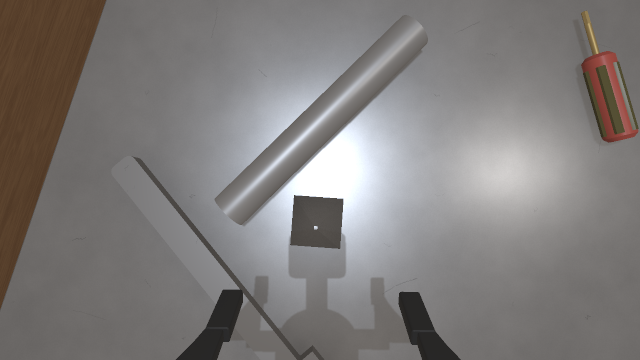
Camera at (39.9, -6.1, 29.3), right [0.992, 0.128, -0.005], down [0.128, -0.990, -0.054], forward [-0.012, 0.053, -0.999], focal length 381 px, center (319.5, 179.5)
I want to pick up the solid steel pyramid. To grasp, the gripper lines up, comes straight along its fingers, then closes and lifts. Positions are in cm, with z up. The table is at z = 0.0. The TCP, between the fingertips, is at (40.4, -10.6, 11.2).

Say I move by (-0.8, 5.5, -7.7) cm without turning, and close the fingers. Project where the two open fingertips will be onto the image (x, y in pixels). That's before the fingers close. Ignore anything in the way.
(266, 184) and (373, 185)

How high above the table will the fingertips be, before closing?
3.5 cm

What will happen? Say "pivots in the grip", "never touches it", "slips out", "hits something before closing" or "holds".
never touches it
